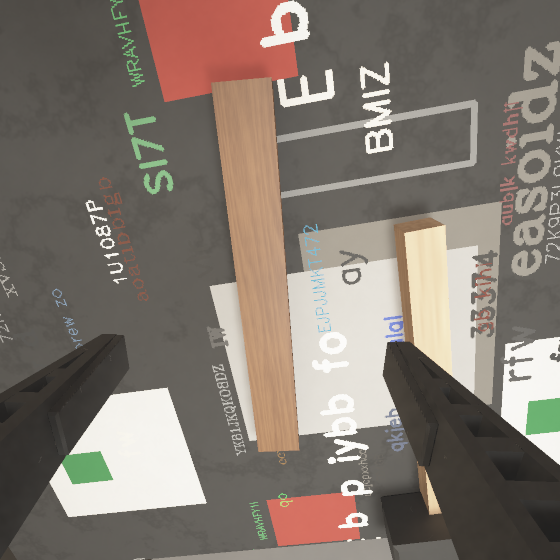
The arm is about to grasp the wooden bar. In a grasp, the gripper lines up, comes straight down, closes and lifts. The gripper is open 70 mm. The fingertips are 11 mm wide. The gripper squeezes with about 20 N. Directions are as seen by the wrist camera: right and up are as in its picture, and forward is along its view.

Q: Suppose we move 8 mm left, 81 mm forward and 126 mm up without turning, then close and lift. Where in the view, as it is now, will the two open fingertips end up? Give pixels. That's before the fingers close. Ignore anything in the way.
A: [181, 66] and [321, 68]

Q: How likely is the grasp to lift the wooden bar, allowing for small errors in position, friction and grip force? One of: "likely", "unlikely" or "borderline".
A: unlikely

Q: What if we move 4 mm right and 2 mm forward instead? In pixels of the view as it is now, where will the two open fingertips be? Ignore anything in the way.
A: [144, 350] and [396, 357]

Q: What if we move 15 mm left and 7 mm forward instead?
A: [86, 346] and [325, 353]

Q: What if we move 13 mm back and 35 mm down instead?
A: [103, 510] and [400, 520]

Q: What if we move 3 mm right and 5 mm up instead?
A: [140, 335] and [396, 341]

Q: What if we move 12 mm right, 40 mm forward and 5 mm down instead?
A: [203, 344] and [386, 349]

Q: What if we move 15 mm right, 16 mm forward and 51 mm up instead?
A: [197, 181] and [417, 185]
